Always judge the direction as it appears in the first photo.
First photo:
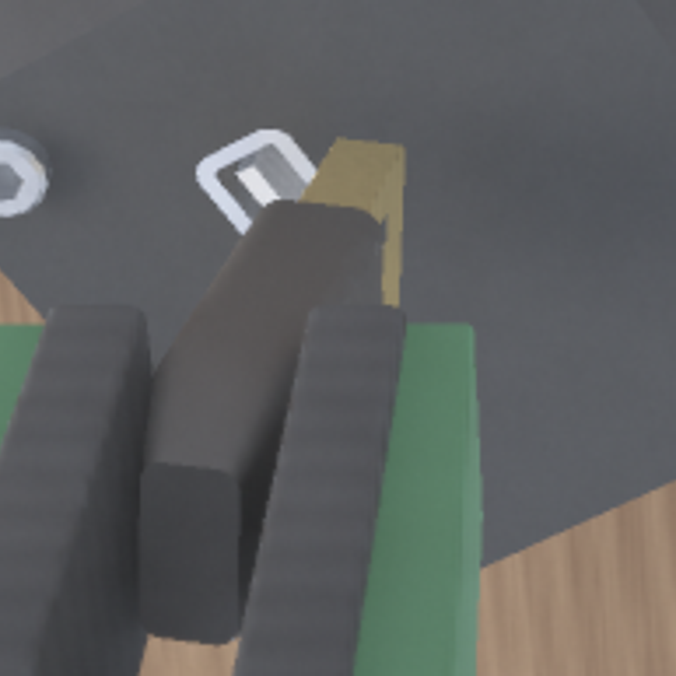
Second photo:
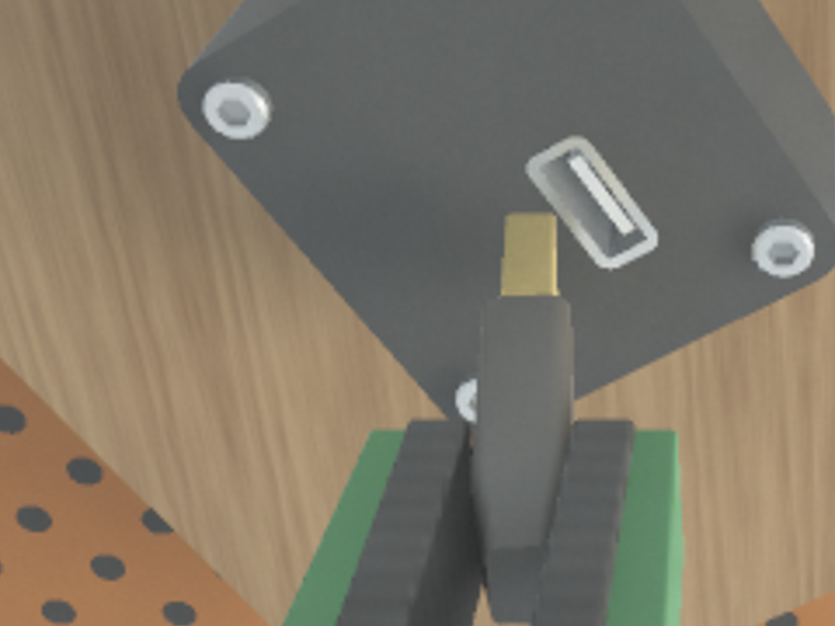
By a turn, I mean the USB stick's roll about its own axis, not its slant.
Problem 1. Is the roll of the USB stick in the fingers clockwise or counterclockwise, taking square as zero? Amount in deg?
Clockwise, 3.9°
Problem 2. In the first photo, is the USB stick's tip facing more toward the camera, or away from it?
Away
